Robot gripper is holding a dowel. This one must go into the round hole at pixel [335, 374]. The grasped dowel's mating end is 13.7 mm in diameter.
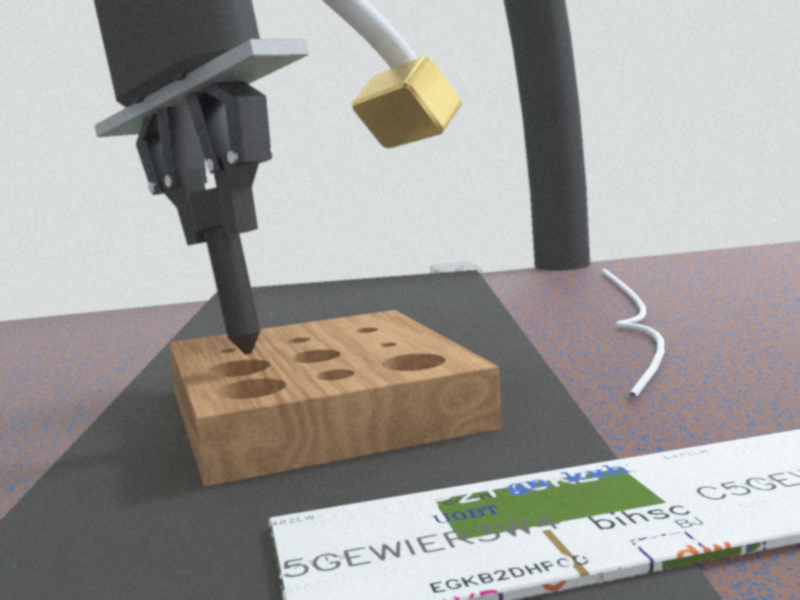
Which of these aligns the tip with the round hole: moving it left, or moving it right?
right
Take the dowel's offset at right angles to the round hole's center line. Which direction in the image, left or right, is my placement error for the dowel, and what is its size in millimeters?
Left, 33 mm
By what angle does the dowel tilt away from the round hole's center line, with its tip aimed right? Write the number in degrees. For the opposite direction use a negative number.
7
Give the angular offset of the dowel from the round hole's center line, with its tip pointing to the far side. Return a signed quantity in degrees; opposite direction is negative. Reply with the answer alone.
-8
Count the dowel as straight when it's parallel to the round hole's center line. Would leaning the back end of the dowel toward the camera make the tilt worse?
No
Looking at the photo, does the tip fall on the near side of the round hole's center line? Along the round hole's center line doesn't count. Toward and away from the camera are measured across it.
no
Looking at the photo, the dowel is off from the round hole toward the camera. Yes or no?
No
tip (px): [248, 354]
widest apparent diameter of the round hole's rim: 39 px
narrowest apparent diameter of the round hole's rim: 11 px
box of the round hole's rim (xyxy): [315, 369, 354, 380]
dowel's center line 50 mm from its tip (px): [221, 233]
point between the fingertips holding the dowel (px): [221, 237]
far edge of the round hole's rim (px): [333, 369]
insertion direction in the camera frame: [0.07, 0.98, 0.18]
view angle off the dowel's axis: 84 degrees
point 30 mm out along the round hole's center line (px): [328, 299]
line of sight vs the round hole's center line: 74 degrees
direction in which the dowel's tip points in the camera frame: [0.20, 0.98, 0.06]
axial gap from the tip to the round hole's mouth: 7 mm
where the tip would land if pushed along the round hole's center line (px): [250, 370]
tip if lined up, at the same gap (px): [333, 357]
